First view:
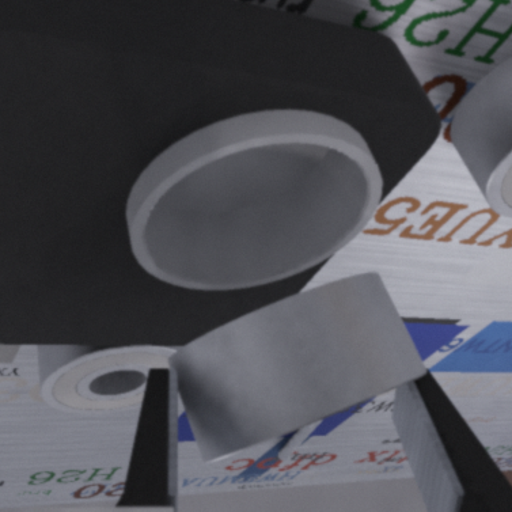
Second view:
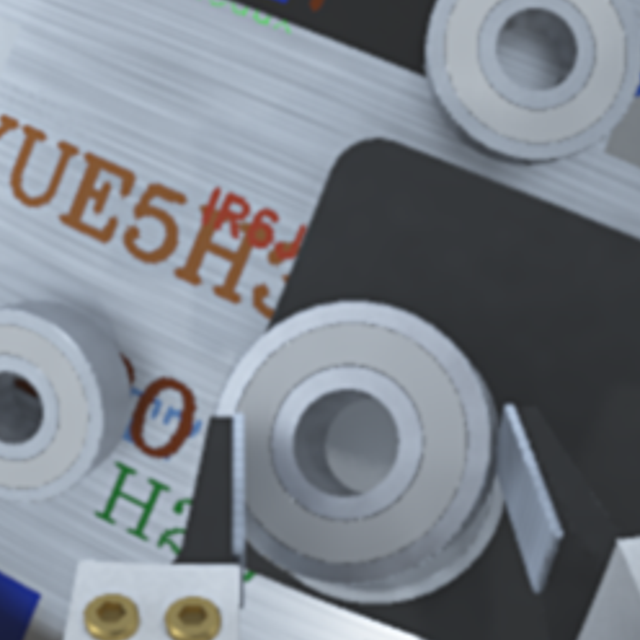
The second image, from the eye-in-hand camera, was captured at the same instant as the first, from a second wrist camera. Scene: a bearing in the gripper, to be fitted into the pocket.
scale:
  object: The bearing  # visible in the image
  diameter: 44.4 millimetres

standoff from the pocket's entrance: 14.8 mm
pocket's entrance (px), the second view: (375, 486)
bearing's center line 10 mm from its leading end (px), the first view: (294, 369)
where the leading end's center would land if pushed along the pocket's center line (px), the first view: (254, 256)
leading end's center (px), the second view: (372, 446)
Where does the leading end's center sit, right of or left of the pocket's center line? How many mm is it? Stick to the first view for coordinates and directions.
2.7 mm left
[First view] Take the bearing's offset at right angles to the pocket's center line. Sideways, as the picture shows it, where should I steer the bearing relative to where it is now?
Further right
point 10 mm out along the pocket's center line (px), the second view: (373, 503)
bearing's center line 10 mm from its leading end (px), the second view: (359, 444)
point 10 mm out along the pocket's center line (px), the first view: (271, 265)
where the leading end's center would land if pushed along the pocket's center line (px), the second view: (375, 425)
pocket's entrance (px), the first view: (257, 221)
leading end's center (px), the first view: (273, 319)
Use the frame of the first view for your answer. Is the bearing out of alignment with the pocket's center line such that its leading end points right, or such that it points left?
left
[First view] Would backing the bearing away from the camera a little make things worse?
Yes
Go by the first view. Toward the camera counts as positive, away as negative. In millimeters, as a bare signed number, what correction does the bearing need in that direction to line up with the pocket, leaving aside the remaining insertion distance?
12.2
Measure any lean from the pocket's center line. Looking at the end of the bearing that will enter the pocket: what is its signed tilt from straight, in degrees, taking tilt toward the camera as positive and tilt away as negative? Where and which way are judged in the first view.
19°
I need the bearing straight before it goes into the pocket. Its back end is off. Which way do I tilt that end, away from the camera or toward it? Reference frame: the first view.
Toward the camera.
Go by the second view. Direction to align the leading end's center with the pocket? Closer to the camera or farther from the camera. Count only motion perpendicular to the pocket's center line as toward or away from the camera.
farther
